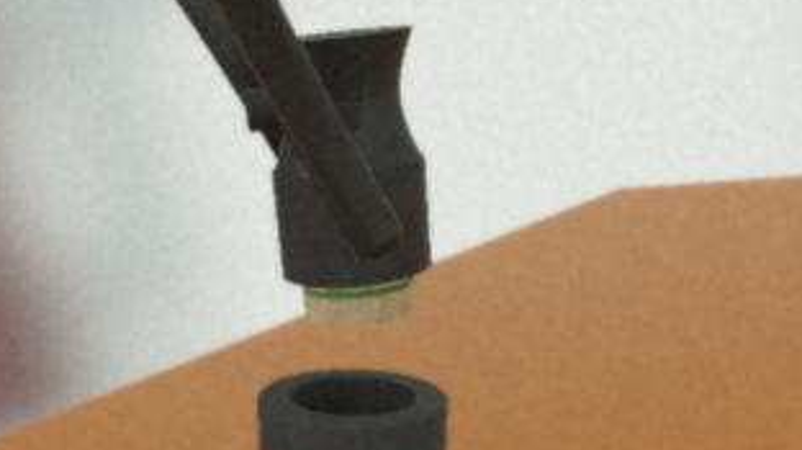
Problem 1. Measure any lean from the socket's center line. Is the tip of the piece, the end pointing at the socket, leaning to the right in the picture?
Yes

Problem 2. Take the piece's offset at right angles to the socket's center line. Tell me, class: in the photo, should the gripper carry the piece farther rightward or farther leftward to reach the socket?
It should carry it farther leftward.

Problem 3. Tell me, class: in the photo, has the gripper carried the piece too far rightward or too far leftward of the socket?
It has carried it too far rightward.
